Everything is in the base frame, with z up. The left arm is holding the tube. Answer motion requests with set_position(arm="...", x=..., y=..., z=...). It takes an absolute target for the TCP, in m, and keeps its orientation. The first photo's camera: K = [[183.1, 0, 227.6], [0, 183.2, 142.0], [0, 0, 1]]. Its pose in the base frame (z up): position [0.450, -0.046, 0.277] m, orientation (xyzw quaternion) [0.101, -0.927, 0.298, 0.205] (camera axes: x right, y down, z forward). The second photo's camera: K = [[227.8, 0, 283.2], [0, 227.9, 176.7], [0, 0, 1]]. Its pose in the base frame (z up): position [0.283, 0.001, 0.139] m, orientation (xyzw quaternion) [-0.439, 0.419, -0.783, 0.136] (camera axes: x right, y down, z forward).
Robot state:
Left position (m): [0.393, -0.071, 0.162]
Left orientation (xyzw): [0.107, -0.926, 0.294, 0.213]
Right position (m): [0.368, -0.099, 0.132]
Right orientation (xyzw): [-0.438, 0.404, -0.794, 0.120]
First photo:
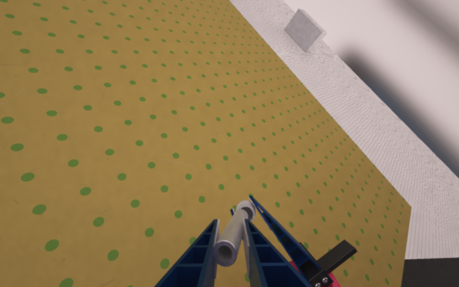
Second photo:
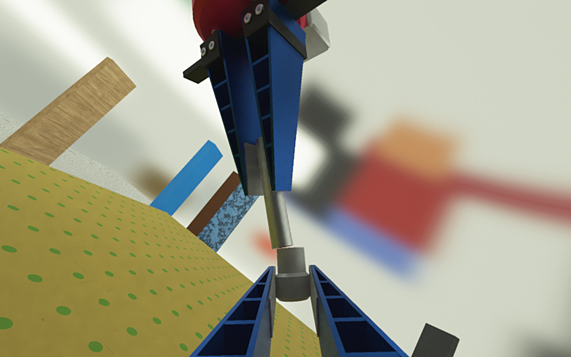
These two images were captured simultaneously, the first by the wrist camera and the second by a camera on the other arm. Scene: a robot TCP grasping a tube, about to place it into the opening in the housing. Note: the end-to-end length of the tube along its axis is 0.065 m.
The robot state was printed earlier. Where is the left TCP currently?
[0.393, -0.071, 0.162]
